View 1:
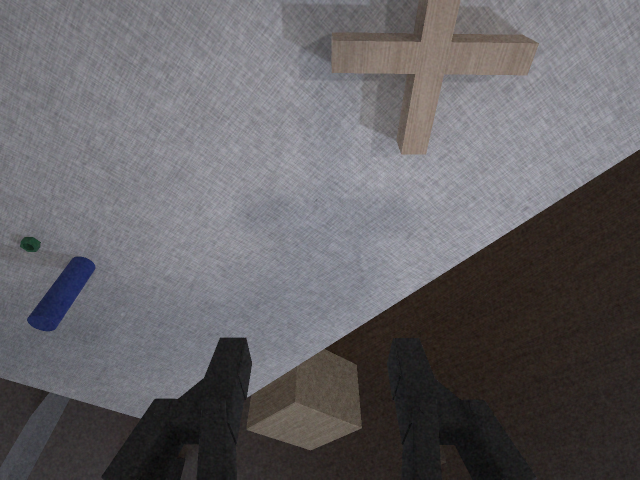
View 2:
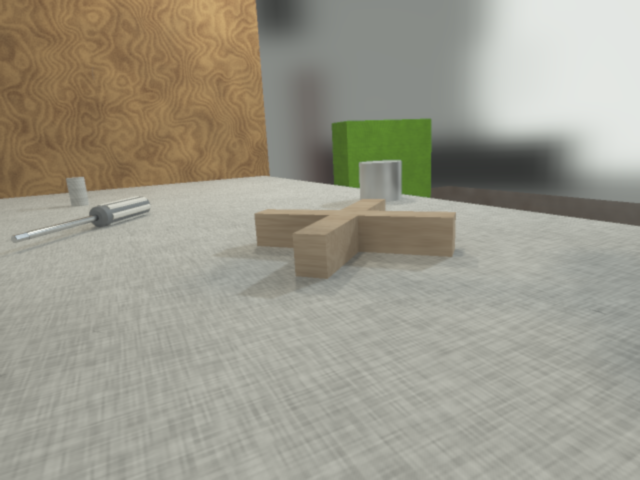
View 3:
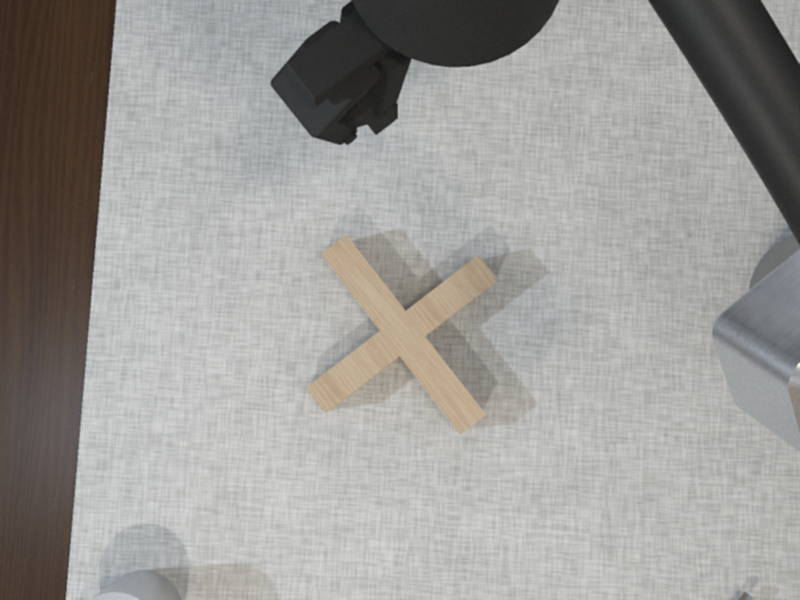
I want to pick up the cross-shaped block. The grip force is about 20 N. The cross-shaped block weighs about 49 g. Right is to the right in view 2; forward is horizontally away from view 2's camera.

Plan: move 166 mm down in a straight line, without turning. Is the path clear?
Yes.
